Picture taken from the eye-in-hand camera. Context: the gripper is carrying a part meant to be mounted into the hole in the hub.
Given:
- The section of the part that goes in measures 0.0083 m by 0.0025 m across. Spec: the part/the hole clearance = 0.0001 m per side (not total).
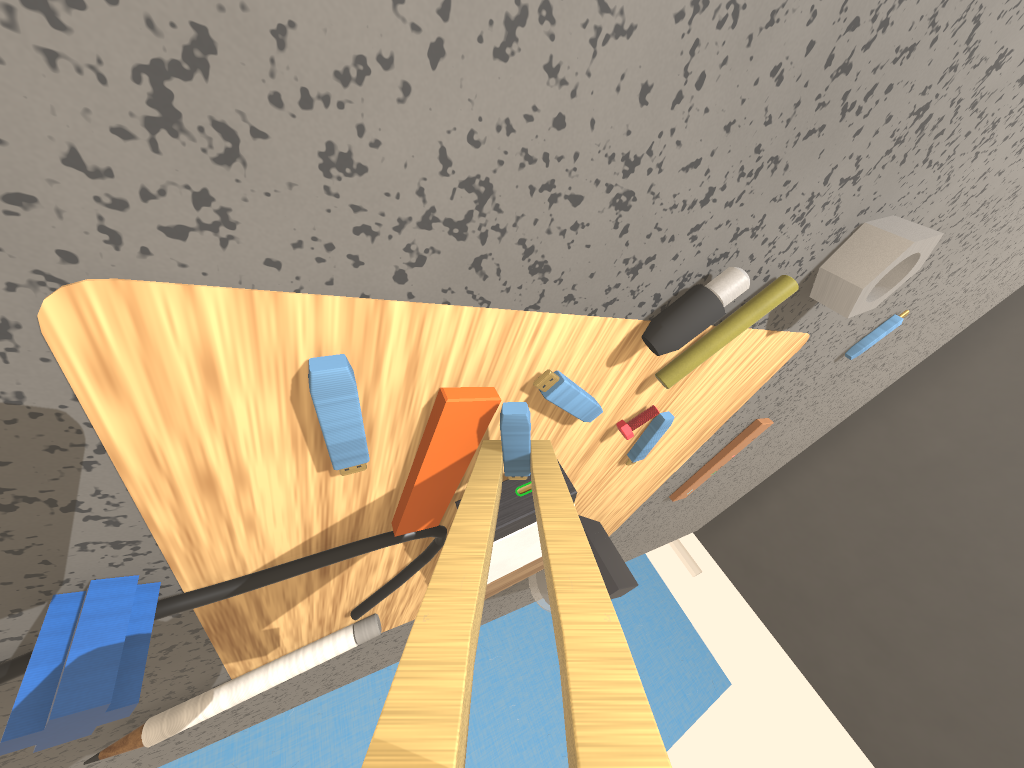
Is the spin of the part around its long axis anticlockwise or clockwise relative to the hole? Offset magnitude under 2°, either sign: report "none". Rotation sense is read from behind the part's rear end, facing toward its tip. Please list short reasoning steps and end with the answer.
Across its tip, its midline runs from [508, 477] to [527, 477]
Matched to the hole, that would run from [509, 481] to [526, 474]
So it's rolled about 25° clockwise
Final answer: clockwise

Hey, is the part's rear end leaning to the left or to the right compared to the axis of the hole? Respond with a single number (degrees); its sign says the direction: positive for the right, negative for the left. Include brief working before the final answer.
Tip at [517, 477]
30 mm back along its center line: [516, 438]
If it were straight, that would be at [518, 439]
The difference has a component of 2.1 px to the left
At about 2.71 px/mm, that's 2.1 / 2.71 = 0.8 mm
Its rear end leans asin(0.8 / 30) = 2° that way, so its tip points to the right
Final answer: -2

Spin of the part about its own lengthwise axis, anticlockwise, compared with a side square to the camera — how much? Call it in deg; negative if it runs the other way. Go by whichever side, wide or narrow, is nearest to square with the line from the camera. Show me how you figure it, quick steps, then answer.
Across its tip, its midline runs from [508, 477] to [527, 477]
Square to the camera, that would run from [508, 478] to [527, 477]
So it's rolled about 2° clockwise
Final answer: -2

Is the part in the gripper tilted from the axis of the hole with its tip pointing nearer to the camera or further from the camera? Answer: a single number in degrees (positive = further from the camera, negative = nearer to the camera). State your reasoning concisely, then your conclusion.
If it were straight, the part would be seen about 27° from end-on
It's seen about 28° from end-on
Its rear end leans 28 - 27 = 1° further from the camera, so its tip points nearer to the camera
Final answer: -1

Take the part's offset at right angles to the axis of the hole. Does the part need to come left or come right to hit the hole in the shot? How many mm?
Right, 4.0 mm

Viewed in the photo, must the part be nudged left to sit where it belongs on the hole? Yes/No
No

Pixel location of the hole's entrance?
[526, 488]

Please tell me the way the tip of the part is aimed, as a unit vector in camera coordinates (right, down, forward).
[0.02, 0.68, 0.73]

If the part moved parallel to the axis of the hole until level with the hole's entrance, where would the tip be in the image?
[517, 485]

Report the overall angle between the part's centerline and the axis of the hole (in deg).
2°

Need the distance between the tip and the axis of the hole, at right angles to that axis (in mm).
4.2 mm
